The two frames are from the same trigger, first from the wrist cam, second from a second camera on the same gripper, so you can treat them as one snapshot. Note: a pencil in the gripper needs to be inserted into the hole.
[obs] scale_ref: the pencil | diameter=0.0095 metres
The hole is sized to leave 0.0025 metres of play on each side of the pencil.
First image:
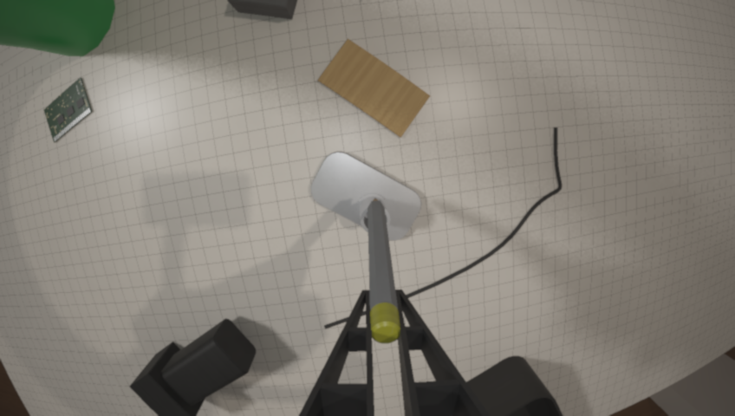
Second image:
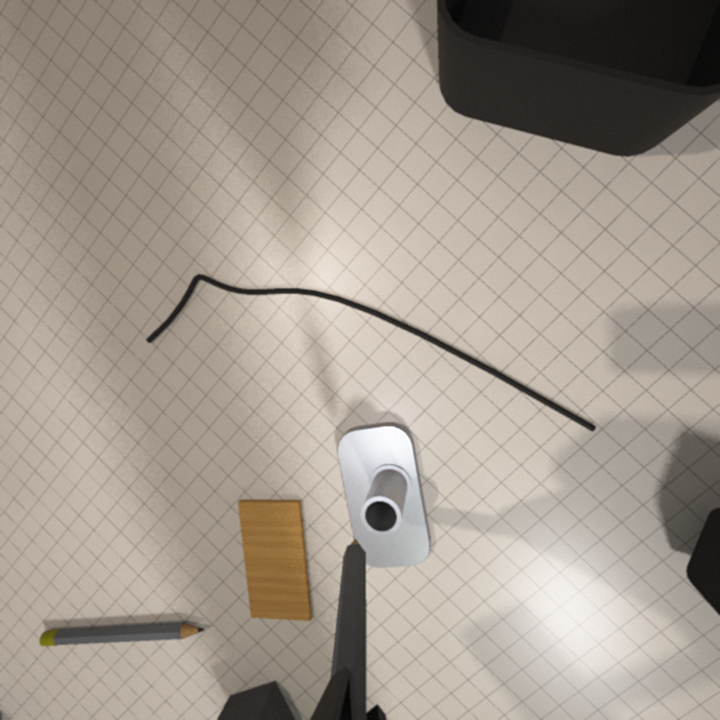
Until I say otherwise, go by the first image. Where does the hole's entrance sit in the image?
(375, 220)

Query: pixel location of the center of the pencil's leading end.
(375, 198)

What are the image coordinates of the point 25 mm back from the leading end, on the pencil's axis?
(376, 215)

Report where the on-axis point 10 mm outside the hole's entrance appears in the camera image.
(376, 223)

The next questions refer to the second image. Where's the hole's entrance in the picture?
(380, 516)

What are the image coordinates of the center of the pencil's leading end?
(355, 540)

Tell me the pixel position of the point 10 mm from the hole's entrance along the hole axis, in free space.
(377, 527)

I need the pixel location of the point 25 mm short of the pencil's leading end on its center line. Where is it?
(353, 567)

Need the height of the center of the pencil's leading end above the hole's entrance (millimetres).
5.5

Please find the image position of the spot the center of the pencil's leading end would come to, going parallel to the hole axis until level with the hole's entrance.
(357, 533)

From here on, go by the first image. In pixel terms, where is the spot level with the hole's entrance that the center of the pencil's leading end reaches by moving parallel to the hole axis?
(374, 197)

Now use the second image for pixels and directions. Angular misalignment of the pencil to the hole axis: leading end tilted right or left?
left

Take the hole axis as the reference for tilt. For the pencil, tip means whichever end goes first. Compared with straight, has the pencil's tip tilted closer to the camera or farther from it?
Farther from the camera.

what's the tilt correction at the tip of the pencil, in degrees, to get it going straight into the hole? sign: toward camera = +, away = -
+9°

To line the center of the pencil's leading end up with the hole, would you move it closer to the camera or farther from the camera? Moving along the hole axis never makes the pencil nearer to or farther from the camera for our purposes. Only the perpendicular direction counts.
closer

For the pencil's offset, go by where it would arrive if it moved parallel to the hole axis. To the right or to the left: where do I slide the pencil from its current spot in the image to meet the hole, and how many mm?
To the right, 7.2 mm

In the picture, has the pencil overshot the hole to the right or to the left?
It has overshot to the left.

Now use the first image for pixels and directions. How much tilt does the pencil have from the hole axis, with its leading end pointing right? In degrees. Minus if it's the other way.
2

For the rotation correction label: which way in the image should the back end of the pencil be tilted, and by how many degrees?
Right, 2°
